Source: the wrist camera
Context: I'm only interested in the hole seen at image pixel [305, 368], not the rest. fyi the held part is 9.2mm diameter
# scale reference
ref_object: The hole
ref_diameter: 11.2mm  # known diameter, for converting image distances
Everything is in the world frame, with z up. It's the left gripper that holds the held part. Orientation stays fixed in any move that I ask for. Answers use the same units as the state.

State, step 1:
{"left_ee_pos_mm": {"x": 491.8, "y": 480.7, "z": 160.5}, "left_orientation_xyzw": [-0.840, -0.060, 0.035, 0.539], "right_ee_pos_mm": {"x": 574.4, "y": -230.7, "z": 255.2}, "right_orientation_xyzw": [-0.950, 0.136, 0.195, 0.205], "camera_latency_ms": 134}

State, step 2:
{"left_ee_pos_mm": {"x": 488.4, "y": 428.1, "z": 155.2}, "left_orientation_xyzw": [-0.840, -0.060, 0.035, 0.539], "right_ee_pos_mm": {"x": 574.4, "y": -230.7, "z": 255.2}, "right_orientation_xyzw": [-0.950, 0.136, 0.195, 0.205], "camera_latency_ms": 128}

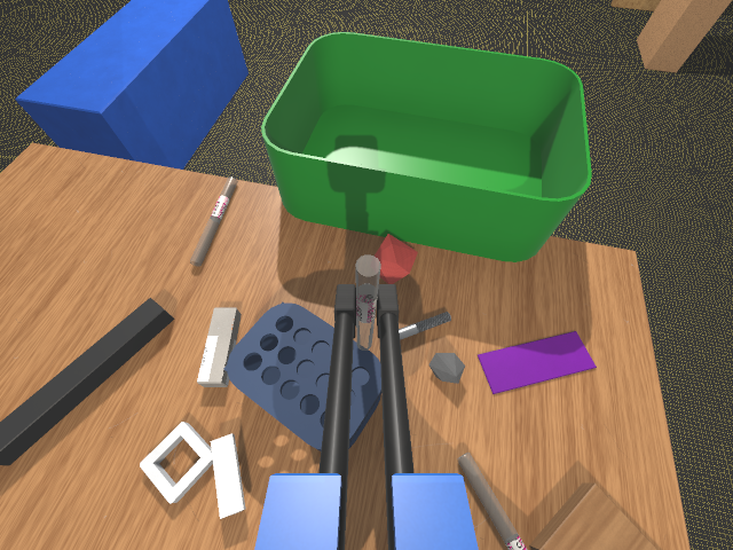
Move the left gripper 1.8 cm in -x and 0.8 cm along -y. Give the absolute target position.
{"x": 470.4, "y": 420.1, "z": 155.2}
